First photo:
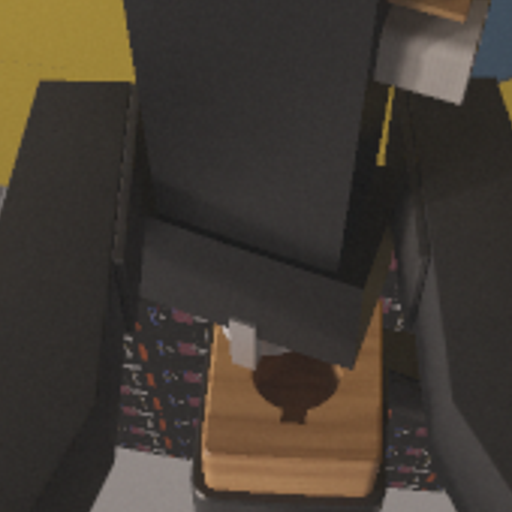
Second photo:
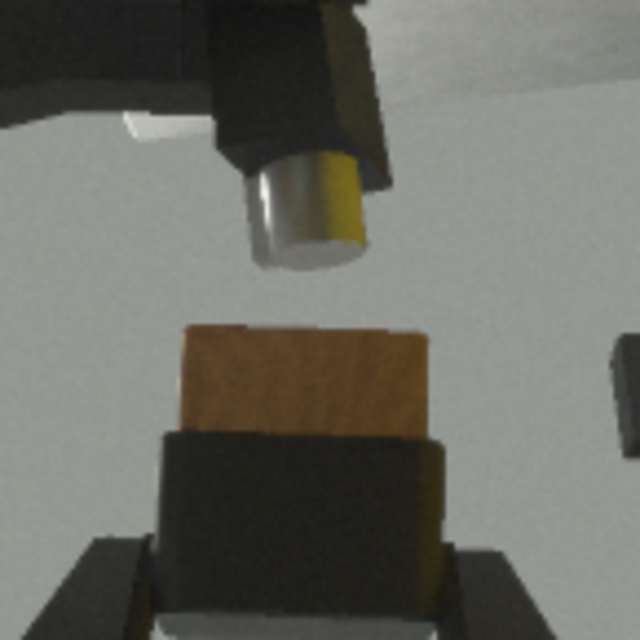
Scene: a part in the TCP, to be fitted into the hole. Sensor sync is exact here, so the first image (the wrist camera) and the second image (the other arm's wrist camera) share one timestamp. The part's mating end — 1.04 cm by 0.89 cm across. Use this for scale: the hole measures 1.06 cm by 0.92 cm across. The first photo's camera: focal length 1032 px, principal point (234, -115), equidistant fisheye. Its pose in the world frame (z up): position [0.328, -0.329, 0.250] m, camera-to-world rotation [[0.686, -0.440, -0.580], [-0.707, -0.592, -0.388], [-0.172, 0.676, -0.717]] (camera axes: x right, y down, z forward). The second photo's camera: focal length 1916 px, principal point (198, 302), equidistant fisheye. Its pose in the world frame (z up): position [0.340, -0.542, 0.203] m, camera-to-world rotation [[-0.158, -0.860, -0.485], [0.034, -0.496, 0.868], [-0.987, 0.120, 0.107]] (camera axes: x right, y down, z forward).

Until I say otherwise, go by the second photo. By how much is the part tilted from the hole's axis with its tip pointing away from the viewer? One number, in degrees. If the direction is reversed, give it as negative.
0
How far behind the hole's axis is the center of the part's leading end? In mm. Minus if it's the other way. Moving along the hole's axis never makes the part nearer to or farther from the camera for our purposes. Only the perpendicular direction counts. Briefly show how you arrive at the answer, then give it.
The second photo: tip at (319, 256), hole at (305, 353)
The first photo: tip at (266, 314), hole at (296, 371)
Let g be the gap along the axis, d the offset away from the second photo's camera, and s the offset to the right in the second photo
s ≈ 1.0 mm
In the second photo it looks 8.7 mm out along the axis: 0.97 g - 0.25 d = 8.7
In the first photo it looks -3.2 mm across the axis (right is positive): -1.0 d - 0.01 s = -3.2
Solving: g = 9.8 mm, d = 3.2 mm
So: 3.2
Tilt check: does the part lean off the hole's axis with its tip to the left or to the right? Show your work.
Tip at (319, 256)
20 mm back along its center line: (293, 50)
If it were straight, that would be at (324, 49)
The difference has a component of 31.1 px to the left
At about 10.76 px/mm, that's 31.1 / 10.76 = 2.9 mm
Its back end leans asin(2.9 / 20) = 8° that way, so its tip points to the right
So: right
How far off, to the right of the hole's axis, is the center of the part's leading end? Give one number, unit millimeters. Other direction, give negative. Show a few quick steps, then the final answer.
Tip at (319, 256), hole at (305, 353)
Gap along the axis ≈ 9.8 mm
Pushed straight in, it lands at (316, 362)
Its miss has a component of 11.2 px to the right
Scale that way ≈ 11.44 px/mm
Offset = 11.2 / 11.44 = 1.0 mm
So: 1.0
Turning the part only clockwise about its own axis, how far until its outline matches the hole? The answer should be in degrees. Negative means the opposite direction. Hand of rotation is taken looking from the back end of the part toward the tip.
-17
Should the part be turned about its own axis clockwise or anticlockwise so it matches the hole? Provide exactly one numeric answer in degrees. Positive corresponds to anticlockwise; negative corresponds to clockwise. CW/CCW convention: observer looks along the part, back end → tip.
17
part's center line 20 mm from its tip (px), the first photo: (267, 219)
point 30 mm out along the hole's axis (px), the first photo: (308, 199)
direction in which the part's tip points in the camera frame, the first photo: [0.02, 0.72, 0.69]
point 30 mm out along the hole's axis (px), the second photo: (314, 33)
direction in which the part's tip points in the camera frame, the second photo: [0.10, 0.96, -0.27]
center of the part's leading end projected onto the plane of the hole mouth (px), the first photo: (265, 361)
